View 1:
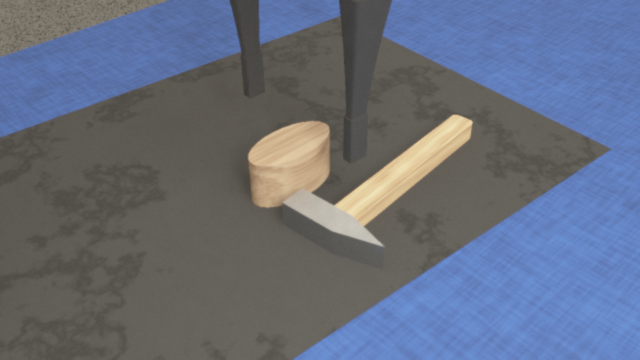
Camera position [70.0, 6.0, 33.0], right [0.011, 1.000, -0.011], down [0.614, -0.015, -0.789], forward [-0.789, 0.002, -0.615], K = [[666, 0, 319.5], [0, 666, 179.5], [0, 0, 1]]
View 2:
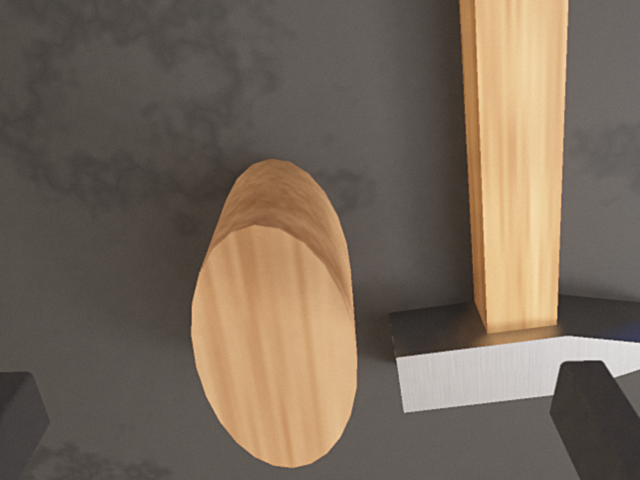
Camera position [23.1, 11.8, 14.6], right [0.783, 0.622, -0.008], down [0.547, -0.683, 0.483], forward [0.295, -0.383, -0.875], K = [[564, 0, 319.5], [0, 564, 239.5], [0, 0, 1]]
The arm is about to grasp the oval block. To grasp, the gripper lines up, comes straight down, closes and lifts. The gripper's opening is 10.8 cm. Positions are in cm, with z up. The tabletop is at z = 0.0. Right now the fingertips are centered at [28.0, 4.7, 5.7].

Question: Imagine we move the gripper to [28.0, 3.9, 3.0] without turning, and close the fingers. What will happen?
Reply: It's held firmly, and lifts cleanly.

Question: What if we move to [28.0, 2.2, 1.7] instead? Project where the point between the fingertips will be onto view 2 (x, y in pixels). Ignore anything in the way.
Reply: [248, 345]

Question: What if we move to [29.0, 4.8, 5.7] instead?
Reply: [331, 412]

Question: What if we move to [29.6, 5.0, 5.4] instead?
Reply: [360, 407]

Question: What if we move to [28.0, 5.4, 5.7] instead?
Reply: [316, 373]
